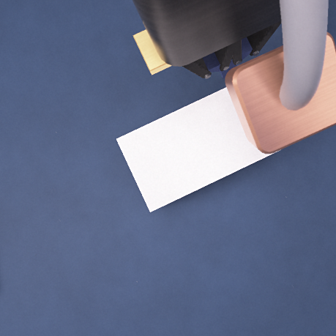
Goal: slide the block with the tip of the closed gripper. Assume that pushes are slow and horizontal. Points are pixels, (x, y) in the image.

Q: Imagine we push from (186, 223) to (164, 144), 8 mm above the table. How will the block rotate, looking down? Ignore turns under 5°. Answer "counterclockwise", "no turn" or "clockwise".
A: clockwise
